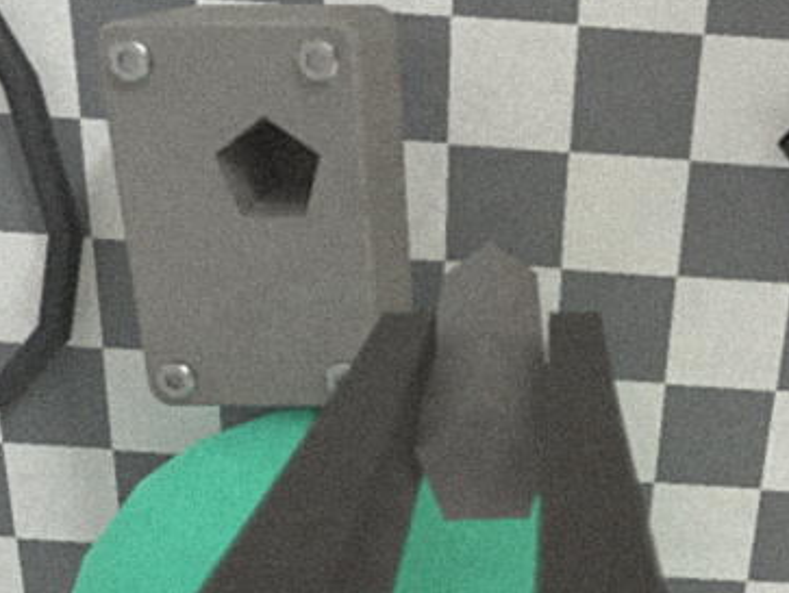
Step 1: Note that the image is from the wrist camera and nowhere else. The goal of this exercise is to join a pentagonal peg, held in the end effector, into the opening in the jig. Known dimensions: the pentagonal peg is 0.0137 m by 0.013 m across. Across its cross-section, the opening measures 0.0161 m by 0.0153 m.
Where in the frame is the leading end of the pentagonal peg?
(491, 288)
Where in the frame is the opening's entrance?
(269, 172)
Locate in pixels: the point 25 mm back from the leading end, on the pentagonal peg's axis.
(489, 347)
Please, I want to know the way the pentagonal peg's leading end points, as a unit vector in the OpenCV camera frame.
[-0.05, -0.39, 0.92]
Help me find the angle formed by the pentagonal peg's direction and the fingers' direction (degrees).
3.1°
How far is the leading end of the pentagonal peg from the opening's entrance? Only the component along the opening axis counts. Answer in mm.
9.8 mm
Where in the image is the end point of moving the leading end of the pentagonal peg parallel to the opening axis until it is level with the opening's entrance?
(495, 269)
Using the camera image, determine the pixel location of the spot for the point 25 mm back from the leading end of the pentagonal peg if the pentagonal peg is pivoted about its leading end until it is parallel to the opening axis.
(478, 346)
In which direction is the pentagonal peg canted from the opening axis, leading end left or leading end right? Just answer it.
left
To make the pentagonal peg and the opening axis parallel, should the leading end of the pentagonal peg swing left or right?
right
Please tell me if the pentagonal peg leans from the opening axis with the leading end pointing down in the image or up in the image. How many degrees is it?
up, 0.5°
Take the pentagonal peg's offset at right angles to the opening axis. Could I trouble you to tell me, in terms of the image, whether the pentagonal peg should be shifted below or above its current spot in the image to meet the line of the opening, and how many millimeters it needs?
Above, 15.2 mm
